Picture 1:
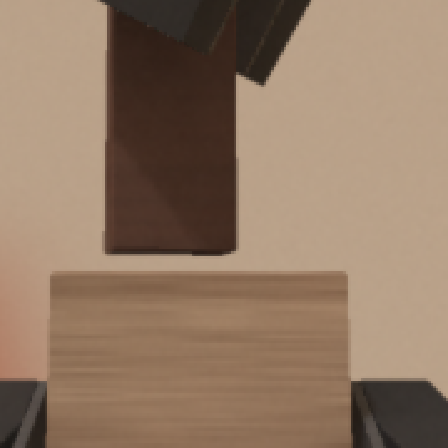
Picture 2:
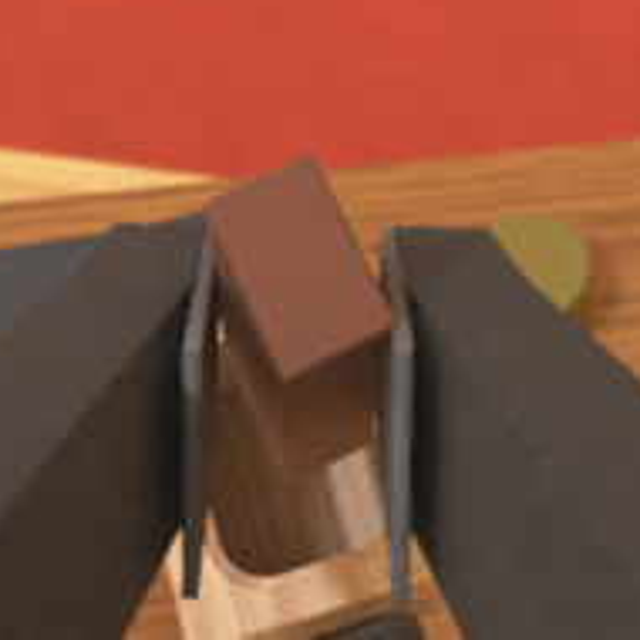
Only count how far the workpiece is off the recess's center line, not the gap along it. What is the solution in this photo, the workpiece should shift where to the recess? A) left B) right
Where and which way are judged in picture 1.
B
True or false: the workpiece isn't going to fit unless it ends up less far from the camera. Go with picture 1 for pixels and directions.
True
